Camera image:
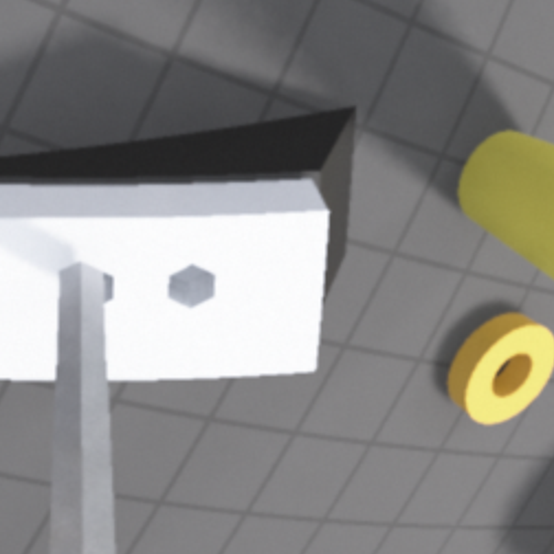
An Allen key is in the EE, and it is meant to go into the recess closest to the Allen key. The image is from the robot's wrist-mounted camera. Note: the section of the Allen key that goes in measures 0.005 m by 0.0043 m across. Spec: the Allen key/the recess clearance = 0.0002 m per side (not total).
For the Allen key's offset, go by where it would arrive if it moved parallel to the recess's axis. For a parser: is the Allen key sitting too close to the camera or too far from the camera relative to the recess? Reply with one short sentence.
It is too close to the camera.

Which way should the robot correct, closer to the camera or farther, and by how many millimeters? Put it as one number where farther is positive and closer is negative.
+2.0 mm

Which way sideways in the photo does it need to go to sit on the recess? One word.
right

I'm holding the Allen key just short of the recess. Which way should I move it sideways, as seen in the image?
Right.

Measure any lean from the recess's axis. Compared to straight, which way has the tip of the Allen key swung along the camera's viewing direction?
Toward the camera

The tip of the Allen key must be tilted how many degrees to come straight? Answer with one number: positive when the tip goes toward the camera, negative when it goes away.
-3.3°
